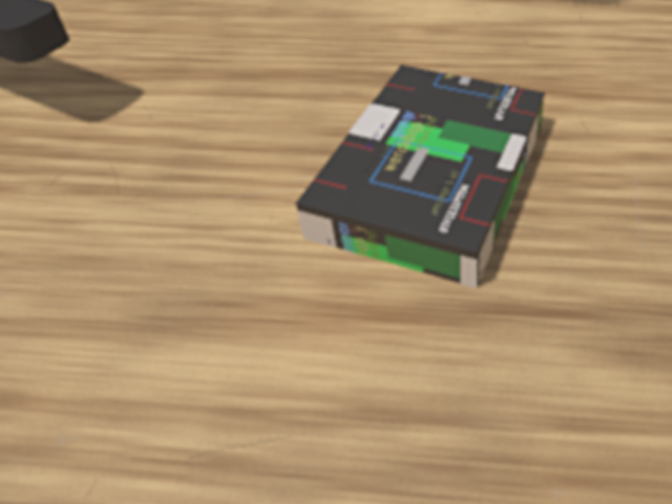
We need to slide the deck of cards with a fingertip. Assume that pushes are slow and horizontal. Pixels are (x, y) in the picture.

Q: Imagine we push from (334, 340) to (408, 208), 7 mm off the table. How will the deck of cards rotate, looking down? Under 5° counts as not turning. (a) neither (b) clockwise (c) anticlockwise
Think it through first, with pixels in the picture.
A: In the picture, it goes mostly up.
The center of mass is at (433, 160).
The push's line passes through the center of mass.
Pushing up, through the center of mass, slides it with almost no turn.
Answer: a
